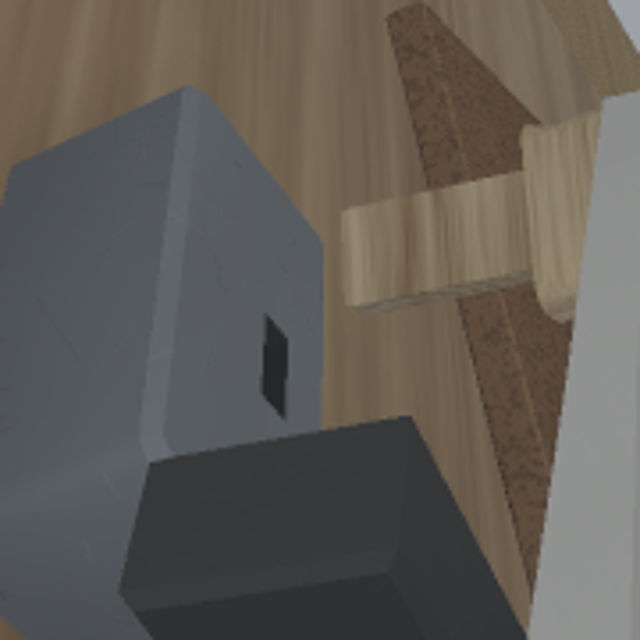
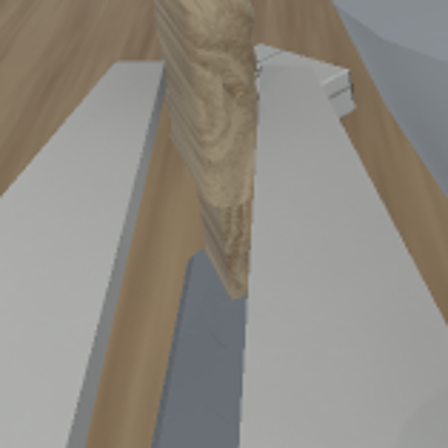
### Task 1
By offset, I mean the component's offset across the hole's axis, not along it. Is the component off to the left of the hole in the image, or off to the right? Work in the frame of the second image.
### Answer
It's off to the left.
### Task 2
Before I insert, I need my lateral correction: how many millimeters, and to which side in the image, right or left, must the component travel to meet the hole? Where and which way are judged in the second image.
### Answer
6.4 mm, right
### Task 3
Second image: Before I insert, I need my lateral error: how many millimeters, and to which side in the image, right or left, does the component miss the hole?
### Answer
6.4 mm, left
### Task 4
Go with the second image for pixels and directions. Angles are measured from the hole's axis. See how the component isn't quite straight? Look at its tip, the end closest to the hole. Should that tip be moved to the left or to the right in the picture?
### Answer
Right
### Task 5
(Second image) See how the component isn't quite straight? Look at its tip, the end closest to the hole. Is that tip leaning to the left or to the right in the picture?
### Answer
Left
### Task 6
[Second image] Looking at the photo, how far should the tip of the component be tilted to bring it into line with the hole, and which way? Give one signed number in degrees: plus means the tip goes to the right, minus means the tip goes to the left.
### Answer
3.5°
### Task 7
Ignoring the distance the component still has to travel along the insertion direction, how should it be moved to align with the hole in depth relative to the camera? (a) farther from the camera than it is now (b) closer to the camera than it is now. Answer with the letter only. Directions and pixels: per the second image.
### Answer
b
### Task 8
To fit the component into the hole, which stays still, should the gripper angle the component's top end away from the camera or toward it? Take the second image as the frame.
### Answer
Angle the top end 10.7 degrees away from the camera.
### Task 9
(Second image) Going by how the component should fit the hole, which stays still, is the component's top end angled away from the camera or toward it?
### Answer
The top end is angled 10.7 degrees toward the camera.
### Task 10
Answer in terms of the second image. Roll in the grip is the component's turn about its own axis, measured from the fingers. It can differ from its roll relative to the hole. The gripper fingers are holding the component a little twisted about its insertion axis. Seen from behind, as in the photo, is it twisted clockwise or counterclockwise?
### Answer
Counterclockwise
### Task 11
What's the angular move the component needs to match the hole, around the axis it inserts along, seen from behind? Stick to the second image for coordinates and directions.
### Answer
25.0 degrees clockwise
